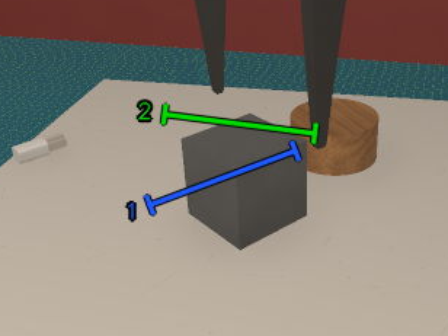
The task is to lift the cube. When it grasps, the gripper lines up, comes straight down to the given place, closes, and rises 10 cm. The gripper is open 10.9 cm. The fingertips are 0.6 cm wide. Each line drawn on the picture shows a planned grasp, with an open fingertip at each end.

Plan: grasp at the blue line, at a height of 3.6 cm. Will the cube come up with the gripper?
Yes.
